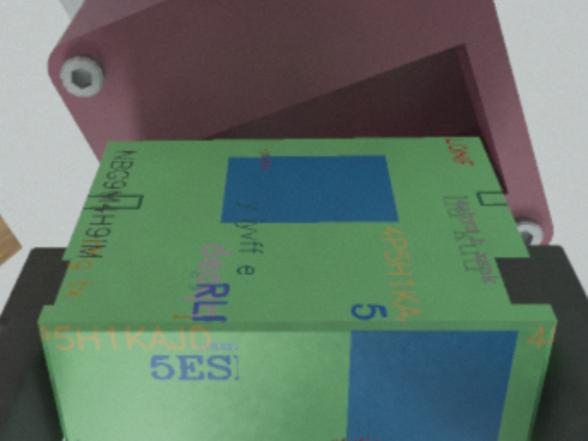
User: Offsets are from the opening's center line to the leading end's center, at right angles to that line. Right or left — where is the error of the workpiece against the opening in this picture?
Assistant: Left
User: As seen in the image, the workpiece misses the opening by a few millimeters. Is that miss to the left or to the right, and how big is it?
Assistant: To the left, 5.3 mm
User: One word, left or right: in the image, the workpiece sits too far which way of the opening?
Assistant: left
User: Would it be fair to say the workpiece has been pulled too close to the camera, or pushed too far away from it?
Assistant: pushed
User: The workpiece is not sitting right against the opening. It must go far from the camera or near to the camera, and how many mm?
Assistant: Near to the camera, by 1.0 mm.
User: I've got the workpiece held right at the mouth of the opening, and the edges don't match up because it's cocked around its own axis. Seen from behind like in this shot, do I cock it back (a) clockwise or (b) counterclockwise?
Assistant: b
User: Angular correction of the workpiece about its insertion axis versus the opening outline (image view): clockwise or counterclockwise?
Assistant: counterclockwise
